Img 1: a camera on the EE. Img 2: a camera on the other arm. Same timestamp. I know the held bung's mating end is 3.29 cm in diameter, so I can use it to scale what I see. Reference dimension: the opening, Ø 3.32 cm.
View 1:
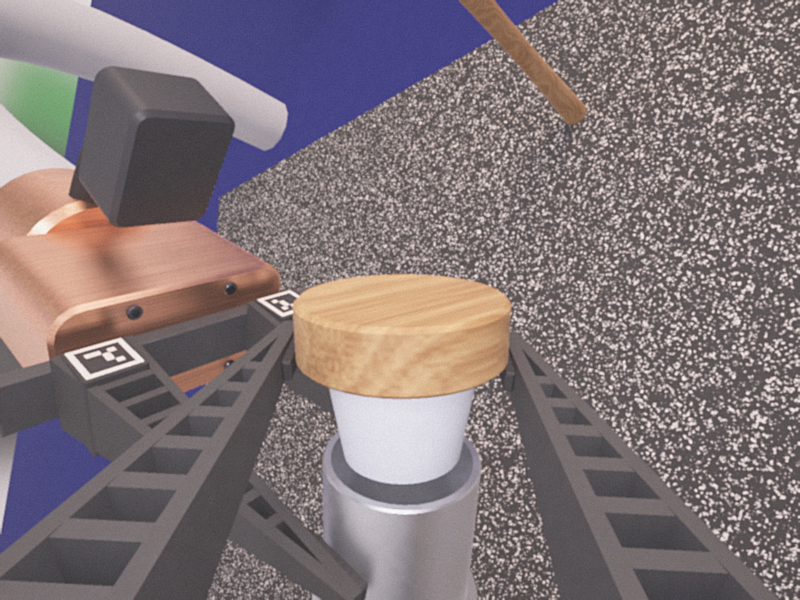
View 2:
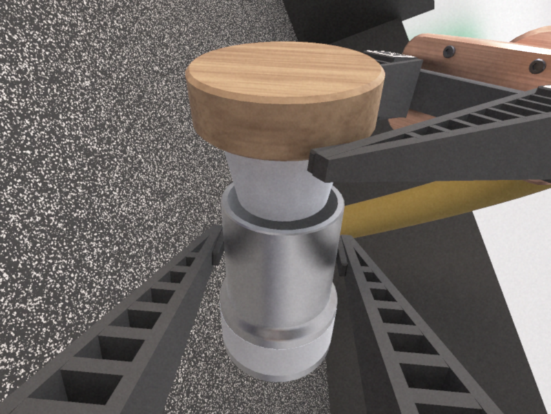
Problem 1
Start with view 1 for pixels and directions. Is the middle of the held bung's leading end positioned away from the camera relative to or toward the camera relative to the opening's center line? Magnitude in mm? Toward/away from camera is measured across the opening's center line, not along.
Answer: away, 0.1 mm
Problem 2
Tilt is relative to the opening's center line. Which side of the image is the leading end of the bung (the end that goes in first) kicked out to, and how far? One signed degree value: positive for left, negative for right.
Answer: -2.8°
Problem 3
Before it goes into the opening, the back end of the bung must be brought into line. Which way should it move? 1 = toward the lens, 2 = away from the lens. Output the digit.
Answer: 1
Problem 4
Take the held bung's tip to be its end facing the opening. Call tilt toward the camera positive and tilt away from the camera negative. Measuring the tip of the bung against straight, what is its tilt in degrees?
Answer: +3.9°
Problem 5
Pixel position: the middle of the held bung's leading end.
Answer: [402, 448]
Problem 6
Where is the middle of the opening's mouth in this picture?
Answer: [402, 455]
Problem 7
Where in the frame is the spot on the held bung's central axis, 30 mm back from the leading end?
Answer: [401, 326]
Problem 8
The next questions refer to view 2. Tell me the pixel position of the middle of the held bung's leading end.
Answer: [282, 192]
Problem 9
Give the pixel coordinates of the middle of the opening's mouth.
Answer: [282, 197]
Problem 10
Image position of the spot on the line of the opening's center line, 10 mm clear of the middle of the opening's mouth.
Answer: [284, 167]
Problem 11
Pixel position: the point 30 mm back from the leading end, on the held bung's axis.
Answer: [284, 92]
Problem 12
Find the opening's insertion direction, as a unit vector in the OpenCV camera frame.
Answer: [-0.03, 0.84, 0.54]
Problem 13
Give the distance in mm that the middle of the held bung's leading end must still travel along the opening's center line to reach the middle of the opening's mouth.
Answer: 1.7 mm
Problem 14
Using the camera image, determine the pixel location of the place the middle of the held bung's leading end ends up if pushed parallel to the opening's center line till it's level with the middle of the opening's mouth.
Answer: [282, 197]
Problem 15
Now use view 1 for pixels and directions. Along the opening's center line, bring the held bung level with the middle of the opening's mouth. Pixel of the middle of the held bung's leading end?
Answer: [401, 454]
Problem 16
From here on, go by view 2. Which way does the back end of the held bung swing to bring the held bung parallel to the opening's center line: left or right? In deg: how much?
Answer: right, 1.4°
